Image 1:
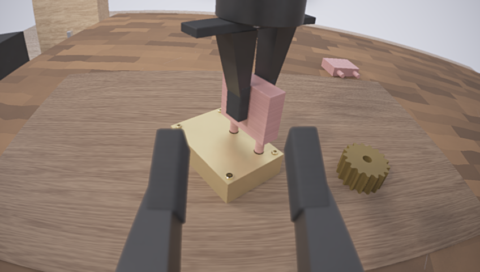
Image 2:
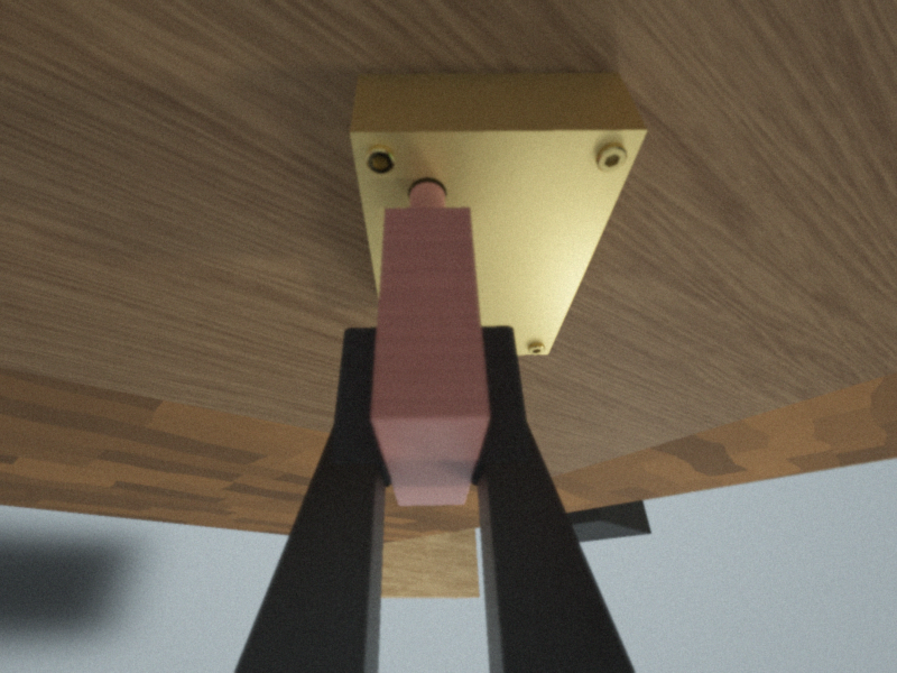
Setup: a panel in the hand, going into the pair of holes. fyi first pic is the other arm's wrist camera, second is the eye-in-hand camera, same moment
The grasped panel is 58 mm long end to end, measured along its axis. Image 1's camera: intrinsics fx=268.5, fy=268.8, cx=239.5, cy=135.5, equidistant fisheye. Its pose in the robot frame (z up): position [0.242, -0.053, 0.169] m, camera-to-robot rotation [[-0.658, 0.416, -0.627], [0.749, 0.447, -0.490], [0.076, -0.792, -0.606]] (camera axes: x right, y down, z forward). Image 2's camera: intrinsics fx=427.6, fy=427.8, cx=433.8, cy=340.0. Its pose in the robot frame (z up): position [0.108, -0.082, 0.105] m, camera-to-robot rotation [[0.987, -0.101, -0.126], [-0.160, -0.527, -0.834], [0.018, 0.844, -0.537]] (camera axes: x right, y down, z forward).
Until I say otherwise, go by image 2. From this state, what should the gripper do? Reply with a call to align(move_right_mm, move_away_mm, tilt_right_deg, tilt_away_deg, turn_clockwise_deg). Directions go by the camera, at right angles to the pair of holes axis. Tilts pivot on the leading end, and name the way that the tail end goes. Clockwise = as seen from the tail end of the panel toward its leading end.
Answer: align(0.0, 0.0, 0, 0, 0)
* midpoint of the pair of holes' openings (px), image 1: (245, 140)
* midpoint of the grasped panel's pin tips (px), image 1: (245, 140)
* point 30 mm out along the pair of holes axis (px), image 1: (249, 111)
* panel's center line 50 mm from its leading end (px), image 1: (251, 88)
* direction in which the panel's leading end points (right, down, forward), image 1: [-0.08, 0.79, 0.61]
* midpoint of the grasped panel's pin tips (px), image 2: (428, 249)
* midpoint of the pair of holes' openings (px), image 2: (428, 247)
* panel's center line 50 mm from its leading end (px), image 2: (430, 435)
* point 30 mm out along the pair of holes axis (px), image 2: (429, 345)
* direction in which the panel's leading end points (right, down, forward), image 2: [-0.02, -0.84, 0.54]
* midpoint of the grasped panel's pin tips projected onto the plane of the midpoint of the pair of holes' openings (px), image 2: (428, 247)
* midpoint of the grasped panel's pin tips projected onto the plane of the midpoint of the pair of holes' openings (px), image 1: (245, 140)
